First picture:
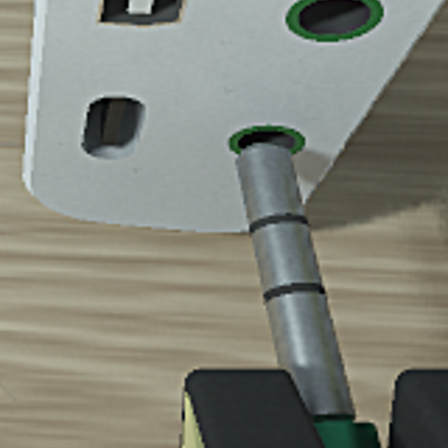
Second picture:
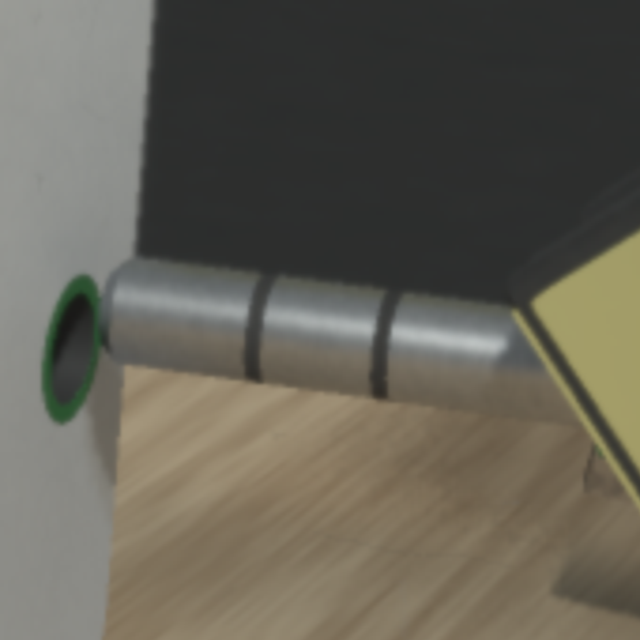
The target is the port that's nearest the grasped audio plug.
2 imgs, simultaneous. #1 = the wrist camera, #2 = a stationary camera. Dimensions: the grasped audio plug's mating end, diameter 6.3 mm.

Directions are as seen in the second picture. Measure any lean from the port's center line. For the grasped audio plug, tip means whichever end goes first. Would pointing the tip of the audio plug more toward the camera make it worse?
Yes
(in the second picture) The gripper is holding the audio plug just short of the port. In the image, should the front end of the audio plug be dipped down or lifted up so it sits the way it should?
up
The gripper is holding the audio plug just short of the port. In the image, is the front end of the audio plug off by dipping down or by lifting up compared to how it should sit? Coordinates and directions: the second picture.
down
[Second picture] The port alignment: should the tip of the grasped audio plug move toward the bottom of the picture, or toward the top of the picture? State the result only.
down
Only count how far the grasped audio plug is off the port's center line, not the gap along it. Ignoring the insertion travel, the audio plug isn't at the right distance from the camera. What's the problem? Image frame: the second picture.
It's too close to the camera.
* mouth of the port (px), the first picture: (266, 142)
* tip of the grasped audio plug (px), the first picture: (261, 150)
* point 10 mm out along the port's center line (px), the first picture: (273, 221)
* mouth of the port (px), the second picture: (72, 349)
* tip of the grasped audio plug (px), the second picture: (108, 308)
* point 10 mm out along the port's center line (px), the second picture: (228, 376)
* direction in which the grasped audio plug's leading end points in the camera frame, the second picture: [-0.97, -0.12, 0.23]
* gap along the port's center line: 2.8 mm
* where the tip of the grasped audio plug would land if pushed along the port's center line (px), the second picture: (65, 301)
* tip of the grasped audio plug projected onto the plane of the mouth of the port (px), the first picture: (259, 129)
